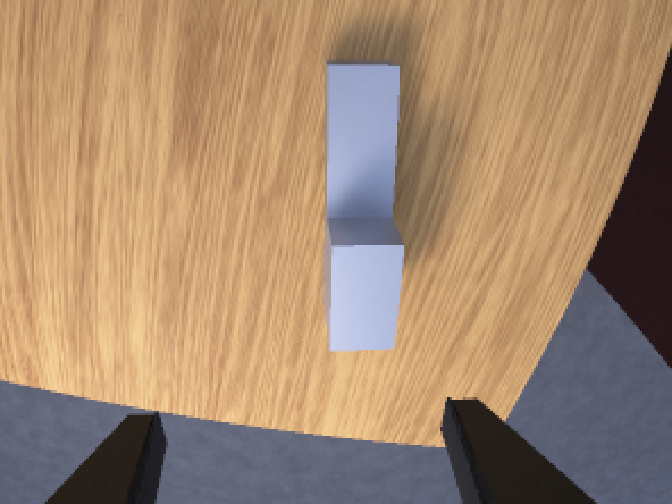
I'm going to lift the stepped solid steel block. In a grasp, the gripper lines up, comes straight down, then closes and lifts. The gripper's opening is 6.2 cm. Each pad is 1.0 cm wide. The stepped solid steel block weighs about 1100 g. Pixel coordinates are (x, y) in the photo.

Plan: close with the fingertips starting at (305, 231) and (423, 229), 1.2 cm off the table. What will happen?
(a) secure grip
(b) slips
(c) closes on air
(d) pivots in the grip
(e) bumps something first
a
